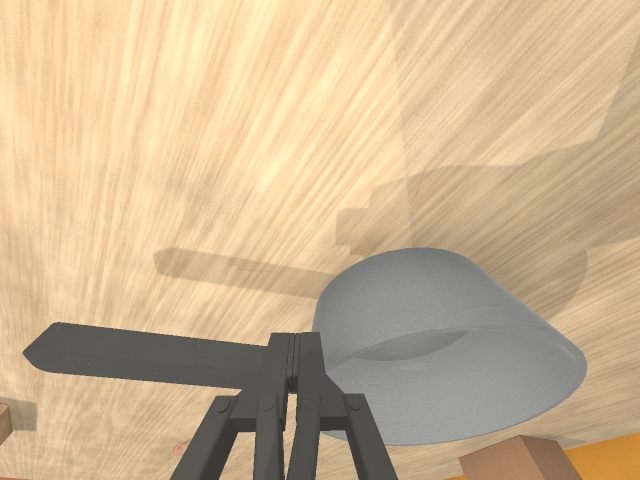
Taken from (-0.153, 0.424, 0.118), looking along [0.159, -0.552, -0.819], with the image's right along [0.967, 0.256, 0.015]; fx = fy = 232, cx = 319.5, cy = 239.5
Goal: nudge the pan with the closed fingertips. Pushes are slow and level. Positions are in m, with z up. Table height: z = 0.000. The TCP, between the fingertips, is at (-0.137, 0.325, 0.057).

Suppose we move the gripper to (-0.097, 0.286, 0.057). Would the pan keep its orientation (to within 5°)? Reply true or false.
false
